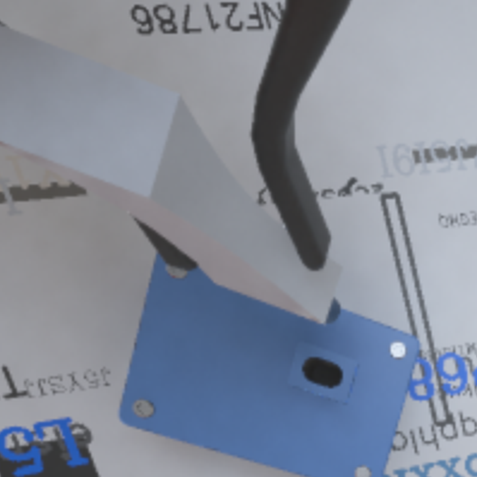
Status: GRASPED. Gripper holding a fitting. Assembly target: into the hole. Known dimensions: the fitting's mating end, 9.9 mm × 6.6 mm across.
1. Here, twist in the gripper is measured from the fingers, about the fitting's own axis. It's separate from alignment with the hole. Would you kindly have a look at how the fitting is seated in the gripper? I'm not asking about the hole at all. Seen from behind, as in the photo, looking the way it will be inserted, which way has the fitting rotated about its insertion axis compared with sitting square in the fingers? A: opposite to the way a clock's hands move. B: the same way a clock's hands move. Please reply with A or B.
B
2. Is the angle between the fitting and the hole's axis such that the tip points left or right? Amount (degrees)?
right, 15 deg
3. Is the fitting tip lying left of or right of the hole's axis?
right
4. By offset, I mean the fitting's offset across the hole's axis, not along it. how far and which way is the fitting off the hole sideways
2.4 mm right
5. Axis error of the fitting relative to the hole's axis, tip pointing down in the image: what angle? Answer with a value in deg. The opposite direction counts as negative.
+6
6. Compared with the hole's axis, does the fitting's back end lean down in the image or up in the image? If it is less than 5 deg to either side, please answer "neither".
up
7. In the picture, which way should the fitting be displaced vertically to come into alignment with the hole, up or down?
Down
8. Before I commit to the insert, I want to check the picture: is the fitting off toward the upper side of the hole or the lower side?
It's off toward the upper side in the picture.
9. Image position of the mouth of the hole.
(322, 372)
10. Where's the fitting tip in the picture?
(320, 307)
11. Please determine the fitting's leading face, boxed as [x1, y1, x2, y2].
[300, 290, 340, 323]
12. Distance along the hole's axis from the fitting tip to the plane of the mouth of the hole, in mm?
Can't tell exactly when looking along the axis: roughly 9 to 27 mm. A look from the side would settle it.
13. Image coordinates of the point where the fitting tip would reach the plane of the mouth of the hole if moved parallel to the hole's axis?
(328, 322)
